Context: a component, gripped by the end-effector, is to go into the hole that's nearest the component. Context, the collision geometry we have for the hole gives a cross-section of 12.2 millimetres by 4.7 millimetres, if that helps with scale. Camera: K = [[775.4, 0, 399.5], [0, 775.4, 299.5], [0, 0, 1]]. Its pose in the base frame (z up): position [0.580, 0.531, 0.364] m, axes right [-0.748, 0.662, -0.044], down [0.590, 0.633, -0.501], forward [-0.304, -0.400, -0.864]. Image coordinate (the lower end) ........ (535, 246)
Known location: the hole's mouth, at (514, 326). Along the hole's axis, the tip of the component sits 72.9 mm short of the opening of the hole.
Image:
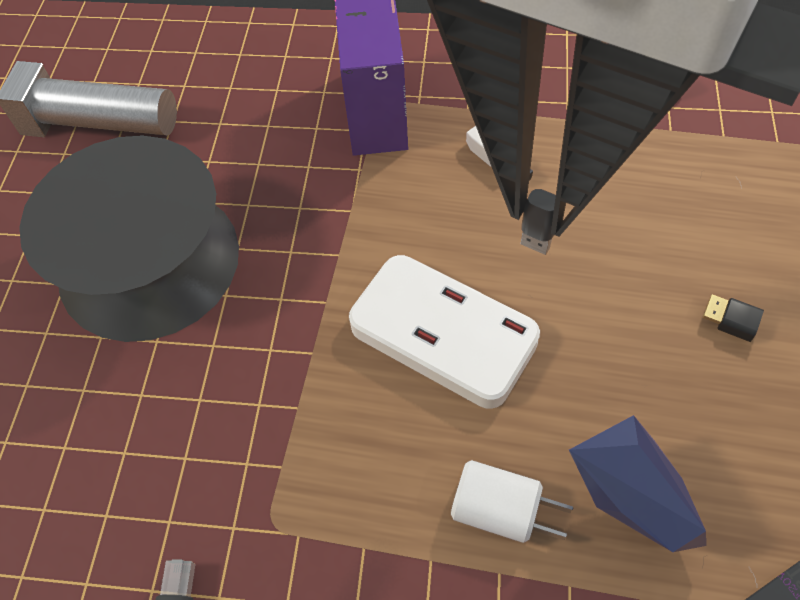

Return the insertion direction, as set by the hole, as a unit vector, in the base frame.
[0.00, 0.00, -1.00]
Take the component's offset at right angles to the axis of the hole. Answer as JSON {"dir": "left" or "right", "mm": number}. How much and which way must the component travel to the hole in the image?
{"dir": "left", "mm": 2.9}
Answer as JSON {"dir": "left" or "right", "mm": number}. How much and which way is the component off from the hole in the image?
{"dir": "right", "mm": 2.9}
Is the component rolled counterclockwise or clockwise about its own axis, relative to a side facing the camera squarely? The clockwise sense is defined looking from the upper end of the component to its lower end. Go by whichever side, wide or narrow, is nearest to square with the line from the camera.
clockwise
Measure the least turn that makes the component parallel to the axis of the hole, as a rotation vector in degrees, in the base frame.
[0, 0, 0]
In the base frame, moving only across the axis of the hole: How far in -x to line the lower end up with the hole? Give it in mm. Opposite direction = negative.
-2.0
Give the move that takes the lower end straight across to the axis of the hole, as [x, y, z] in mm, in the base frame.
[2.0, -2.1, 0.0]
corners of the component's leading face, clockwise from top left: (524, 236), (550, 247), (545, 255), (520, 244)
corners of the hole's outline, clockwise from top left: (505, 317), (526, 327), (522, 335), (501, 324)
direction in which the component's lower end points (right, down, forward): [0.04, 0.50, 0.86]
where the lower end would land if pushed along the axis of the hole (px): (519, 326)
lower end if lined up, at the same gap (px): (528, 245)
